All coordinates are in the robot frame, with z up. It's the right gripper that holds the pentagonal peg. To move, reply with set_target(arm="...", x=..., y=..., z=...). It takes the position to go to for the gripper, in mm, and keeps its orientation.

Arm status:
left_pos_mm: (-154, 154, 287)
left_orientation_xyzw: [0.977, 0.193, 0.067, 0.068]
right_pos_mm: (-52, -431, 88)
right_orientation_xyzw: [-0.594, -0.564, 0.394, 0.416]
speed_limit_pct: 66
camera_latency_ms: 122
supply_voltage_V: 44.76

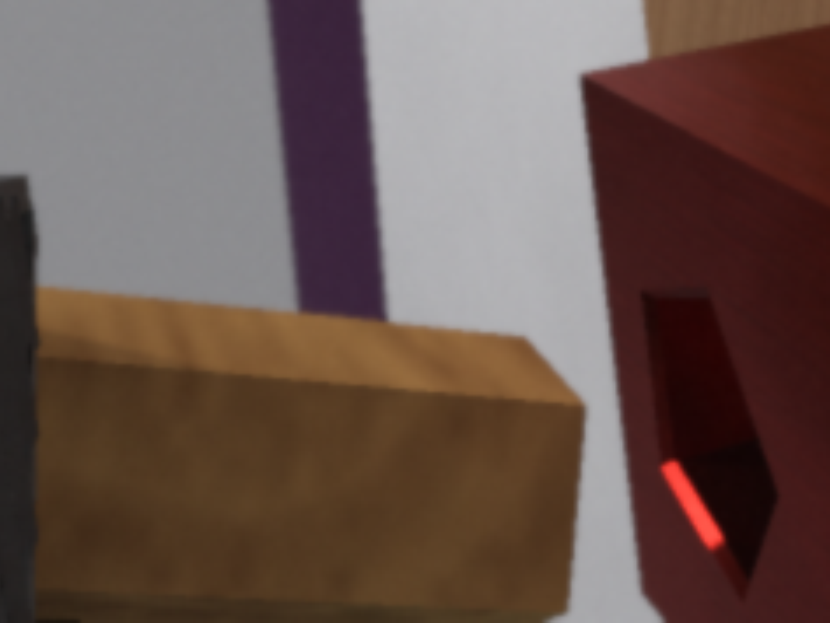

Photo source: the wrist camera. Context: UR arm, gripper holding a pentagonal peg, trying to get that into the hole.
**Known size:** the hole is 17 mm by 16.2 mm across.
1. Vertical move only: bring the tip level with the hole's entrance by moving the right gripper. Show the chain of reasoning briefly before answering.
Now at (-52, -431, 88)
Move by (0, 0, -11)
x: -52 + 0 = -52
y: -431 + 0 = -431
z: 88 - 11 = 77
Answer: set_target(arm="right", x=-52, y=-431, z=77)
